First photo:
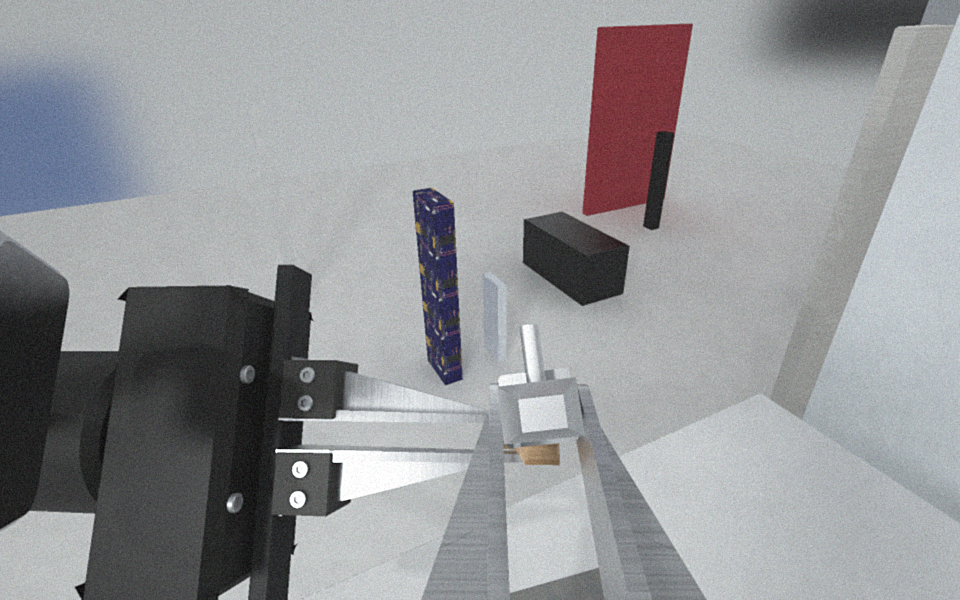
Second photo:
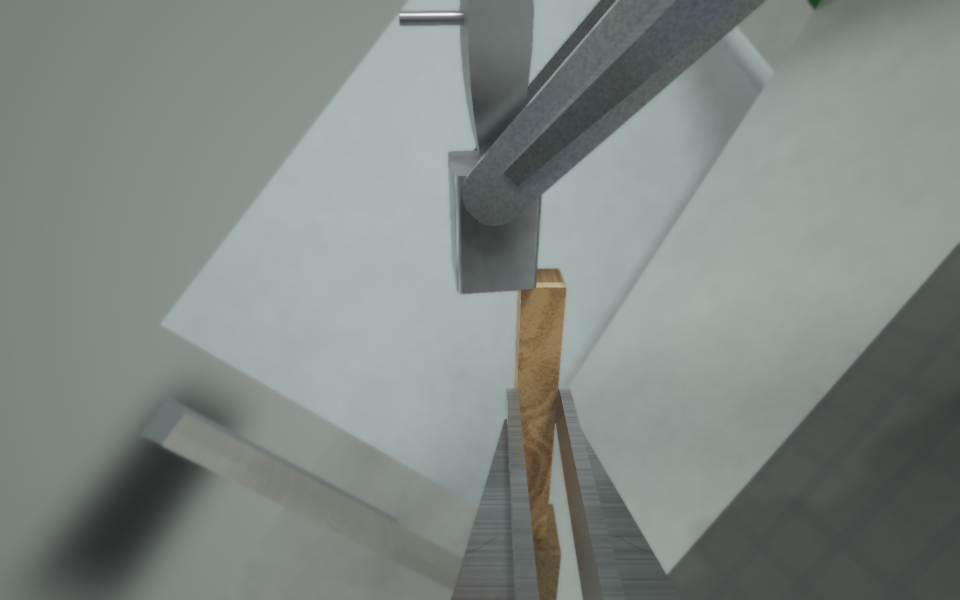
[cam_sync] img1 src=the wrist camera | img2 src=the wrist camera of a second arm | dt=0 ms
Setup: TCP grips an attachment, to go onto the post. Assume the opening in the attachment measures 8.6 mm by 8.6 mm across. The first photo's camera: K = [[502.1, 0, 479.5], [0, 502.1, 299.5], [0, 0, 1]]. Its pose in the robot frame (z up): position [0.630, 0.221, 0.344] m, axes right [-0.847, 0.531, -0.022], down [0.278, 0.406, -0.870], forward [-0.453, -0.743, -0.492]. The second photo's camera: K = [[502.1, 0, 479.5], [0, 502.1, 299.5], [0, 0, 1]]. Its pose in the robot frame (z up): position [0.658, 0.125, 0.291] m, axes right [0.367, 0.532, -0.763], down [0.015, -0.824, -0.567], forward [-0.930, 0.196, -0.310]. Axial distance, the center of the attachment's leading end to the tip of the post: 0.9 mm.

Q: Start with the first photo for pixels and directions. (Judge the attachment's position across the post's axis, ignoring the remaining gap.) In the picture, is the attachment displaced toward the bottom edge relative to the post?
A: No
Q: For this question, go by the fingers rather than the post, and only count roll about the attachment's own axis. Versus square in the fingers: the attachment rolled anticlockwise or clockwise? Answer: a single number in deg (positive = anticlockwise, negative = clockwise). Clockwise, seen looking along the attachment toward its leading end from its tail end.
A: +7
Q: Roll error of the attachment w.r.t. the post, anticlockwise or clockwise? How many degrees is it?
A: Anticlockwise, 7°
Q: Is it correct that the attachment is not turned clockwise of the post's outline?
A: Yes
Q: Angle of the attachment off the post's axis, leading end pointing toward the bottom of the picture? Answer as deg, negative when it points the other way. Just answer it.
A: 0
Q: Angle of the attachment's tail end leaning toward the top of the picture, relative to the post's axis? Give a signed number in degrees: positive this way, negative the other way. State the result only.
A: 0
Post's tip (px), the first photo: (542, 447)
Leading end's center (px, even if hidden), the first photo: (536, 406)
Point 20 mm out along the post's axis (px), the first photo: (554, 457)
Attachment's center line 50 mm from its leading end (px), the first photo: (541, 411)
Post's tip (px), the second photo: (541, 275)
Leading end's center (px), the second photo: (491, 273)
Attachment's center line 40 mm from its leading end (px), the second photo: (494, 32)
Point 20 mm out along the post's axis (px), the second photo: (547, 169)
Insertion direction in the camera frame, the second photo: [0.00, 0.90, 0.44]
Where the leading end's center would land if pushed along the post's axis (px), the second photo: (491, 278)
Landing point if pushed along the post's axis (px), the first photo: (536, 406)
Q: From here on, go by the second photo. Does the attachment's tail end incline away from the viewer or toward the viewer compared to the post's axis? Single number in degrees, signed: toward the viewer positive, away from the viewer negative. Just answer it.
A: +6
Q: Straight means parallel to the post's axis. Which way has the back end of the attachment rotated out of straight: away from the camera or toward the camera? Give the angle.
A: Toward the camera, 6°
